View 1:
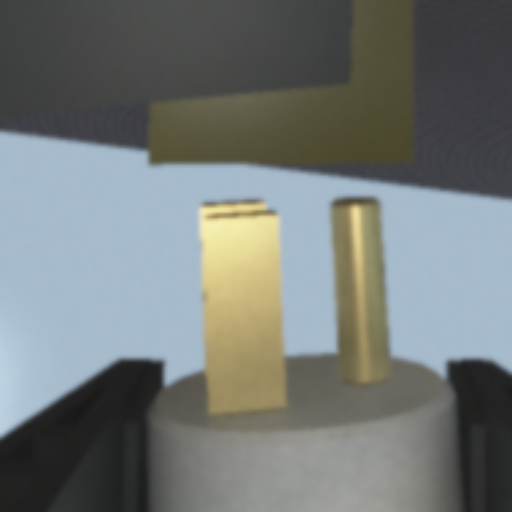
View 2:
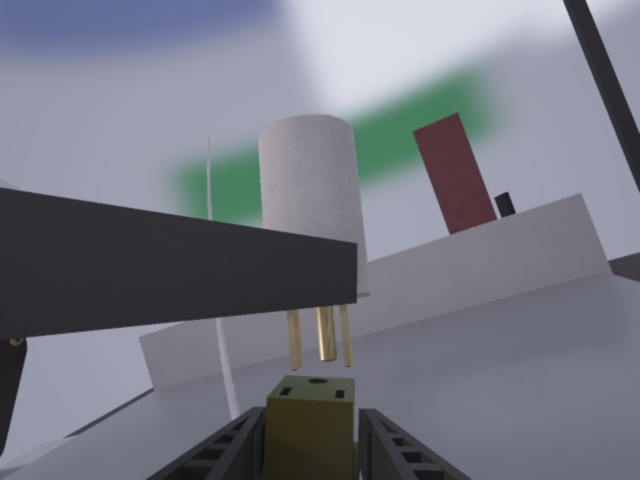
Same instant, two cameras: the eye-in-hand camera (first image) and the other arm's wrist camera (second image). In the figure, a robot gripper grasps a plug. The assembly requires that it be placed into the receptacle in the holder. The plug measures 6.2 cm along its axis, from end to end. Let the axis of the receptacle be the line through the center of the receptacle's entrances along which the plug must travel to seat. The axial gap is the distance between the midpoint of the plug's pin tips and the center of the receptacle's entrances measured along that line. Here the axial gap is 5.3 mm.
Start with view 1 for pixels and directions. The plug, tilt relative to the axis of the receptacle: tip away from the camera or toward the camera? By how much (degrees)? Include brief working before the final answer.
Tip at (292, 202)
20 mm back along its center line: (303, 440)
If it were straight, that would be at (289, 431)
The difference has a component of 10.6 px toward the camera
At about 4.82 px/mm, that's 10.6 / 4.82 = 2.2 mm
Its rear end leans asin(2.2 / 20) = 6° that way, so its tip points away from the camera
Final answer: Away, 6°
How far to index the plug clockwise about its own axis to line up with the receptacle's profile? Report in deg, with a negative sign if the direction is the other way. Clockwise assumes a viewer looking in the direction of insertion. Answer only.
-3
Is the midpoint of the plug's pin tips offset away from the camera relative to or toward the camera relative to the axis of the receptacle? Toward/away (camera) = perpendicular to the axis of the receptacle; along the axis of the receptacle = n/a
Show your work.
View 1: tip at (292, 202), receptacle at (276, 147)
View 2: tip at (325, 363), receptacle at (315, 386)
Let g be the gap along the axis, d the offset away from view 1's camera, and s the offset to the right in view 1
s ≈ 1.5 mm
In view 1 it looks 4.9 mm out along the axis: 0.99 g - 0.14 d = 4.9
In view 2 it looks 2.5 mm across the axis (right is positive): 1.0 d + 0.06 s = 2.5
Solving: g = 5.3 mm, d = 2.4 mm
Final answer: Away
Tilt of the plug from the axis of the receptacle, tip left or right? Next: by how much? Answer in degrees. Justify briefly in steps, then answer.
Tip at (292, 202)
20 mm back along its center line: (303, 440)
If it were straight, that would be at (289, 431)
The difference has a component of 13.0 px right
At about 11.27 px/mm, that's 13.0 / 11.27 = 1.2 mm
Its rear end leans asin(1.2 / 20) = 3° that way, so its tip points left
Final answer: Left, 3°
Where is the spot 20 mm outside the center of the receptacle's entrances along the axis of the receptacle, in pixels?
(273, 379)
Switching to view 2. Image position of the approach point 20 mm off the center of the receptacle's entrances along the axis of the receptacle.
(317, 304)
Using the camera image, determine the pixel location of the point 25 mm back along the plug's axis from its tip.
(317, 265)
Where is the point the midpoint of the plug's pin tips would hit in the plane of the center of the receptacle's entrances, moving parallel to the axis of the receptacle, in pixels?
(325, 385)
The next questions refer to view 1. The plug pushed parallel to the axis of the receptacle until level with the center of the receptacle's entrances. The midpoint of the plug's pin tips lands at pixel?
(292, 143)
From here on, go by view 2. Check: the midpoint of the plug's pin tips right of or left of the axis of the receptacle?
Right
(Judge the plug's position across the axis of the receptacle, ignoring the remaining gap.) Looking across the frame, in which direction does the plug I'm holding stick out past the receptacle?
To the right.
